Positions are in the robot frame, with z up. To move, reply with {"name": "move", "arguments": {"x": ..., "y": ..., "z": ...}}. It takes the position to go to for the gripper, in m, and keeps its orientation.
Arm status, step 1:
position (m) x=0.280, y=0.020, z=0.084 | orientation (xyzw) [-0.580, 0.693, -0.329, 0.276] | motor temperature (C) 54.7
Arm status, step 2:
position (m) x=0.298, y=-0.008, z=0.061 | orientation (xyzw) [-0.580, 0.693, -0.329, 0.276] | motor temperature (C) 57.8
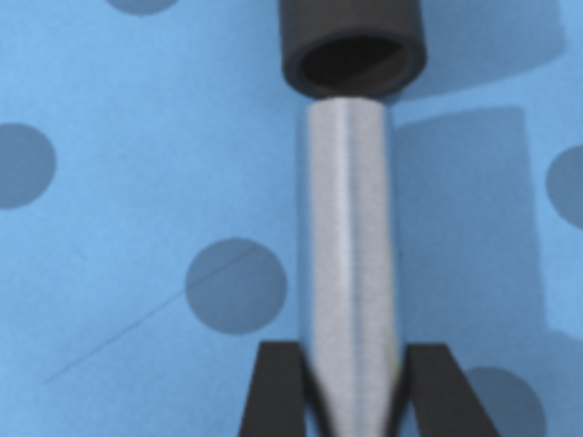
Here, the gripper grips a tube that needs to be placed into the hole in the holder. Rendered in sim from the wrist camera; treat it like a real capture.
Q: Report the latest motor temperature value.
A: 57.8 C
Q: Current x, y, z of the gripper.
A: x=0.298, y=-0.008, z=0.061
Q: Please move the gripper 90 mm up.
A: {"name": "move", "arguments": {"x": 0.298, "y": -0.008, "z": 0.151}}
